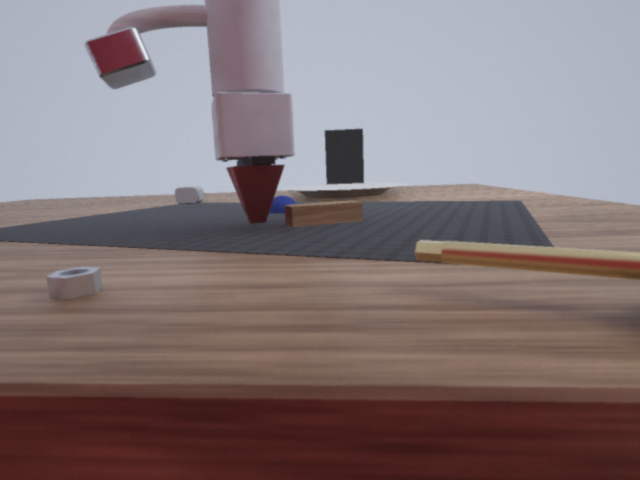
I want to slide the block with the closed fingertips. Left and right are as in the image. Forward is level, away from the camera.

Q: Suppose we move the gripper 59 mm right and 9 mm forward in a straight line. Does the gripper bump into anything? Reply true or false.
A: true
